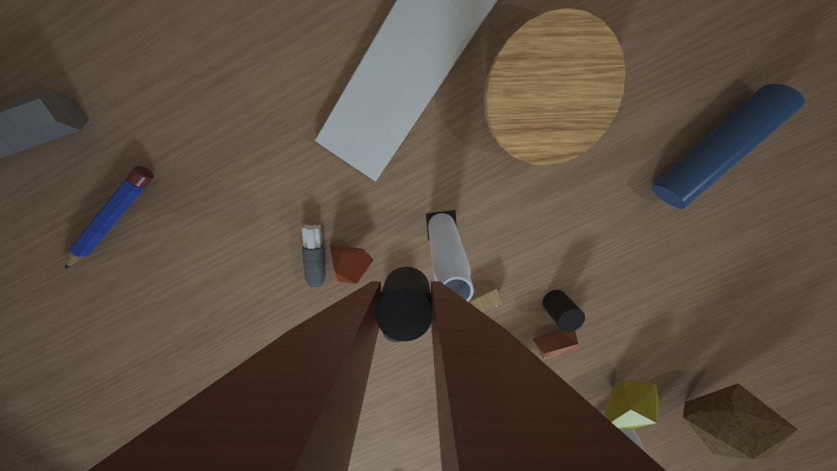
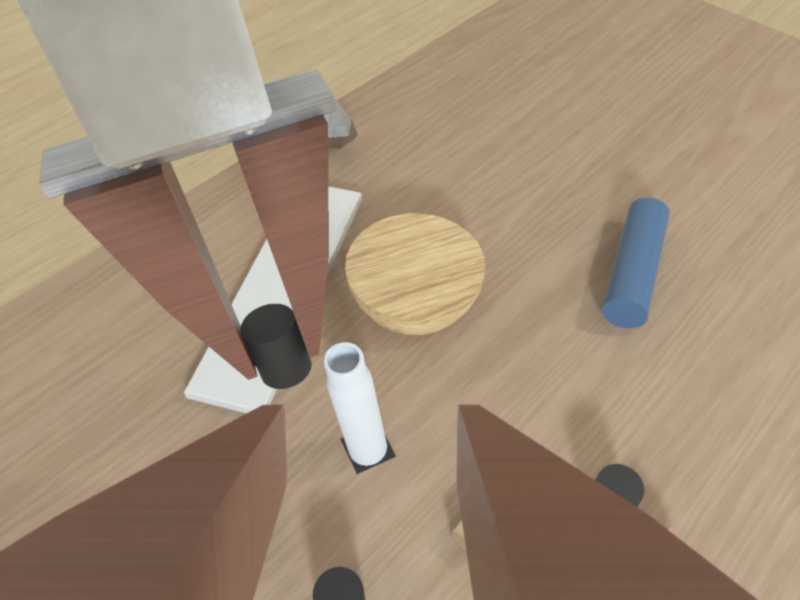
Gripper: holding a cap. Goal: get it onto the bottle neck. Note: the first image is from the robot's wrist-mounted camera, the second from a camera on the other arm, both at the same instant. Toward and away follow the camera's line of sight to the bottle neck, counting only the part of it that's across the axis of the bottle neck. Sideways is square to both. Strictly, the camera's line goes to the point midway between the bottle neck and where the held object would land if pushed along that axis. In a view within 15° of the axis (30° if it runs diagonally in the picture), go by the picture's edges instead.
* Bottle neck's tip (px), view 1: (456, 291)
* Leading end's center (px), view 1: (406, 288)
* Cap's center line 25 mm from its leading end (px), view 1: (404, 311)
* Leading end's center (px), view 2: (286, 369)
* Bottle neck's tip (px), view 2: (343, 359)
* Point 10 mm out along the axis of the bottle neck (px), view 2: (339, 346)
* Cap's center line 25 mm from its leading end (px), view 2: (269, 328)
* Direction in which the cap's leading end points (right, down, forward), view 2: [0.15, 0.72, 0.68]
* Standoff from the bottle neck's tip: 2 mm
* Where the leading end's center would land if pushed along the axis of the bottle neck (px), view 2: (287, 371)
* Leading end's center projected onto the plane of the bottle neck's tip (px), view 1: (406, 286)

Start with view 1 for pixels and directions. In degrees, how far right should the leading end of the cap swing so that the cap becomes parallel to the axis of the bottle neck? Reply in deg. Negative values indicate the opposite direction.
0.6

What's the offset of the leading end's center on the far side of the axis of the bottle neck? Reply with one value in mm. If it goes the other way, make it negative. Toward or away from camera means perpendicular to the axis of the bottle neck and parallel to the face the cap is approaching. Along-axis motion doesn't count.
-5

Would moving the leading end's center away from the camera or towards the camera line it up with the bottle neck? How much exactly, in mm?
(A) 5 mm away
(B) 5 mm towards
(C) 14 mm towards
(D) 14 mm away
A

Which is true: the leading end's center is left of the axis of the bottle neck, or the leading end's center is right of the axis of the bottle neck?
Left

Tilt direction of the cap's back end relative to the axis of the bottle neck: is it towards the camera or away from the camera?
Towards

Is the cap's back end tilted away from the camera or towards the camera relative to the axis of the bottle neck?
Towards
